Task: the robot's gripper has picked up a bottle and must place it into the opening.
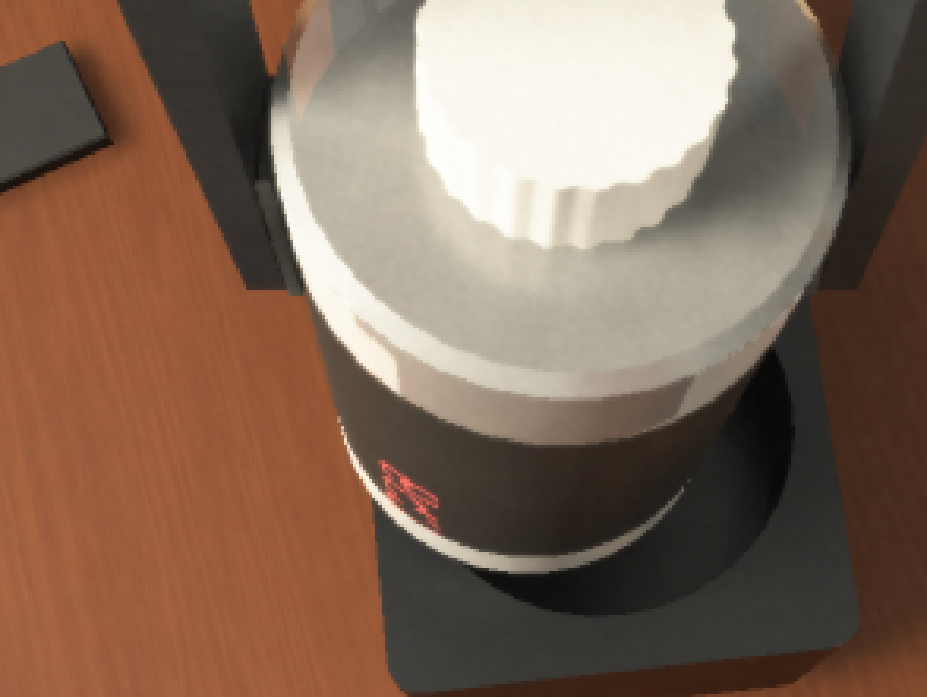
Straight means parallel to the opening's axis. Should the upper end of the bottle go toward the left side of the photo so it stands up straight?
Yes

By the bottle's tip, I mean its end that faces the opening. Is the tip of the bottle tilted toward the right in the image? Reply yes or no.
no

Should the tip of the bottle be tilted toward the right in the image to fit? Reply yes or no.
yes

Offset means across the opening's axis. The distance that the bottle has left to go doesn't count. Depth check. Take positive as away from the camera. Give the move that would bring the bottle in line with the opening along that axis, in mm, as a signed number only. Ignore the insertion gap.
-3

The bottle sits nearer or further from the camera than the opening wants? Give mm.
Further, 3 mm.

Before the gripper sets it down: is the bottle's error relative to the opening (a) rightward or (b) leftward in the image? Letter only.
b
